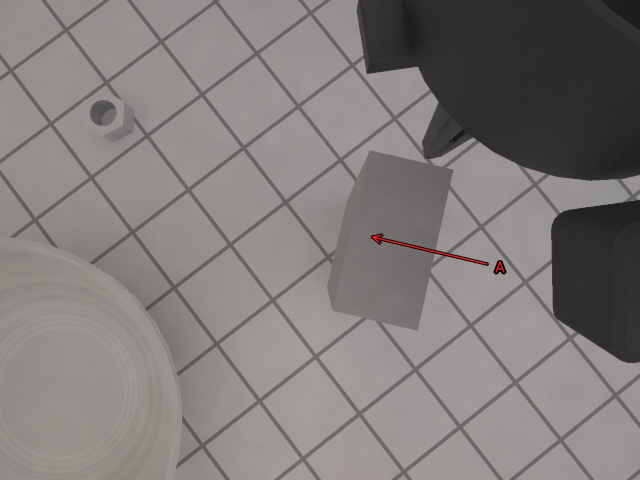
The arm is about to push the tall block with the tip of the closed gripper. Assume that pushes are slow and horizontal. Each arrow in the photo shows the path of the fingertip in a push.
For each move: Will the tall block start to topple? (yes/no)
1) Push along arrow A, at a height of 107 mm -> yes
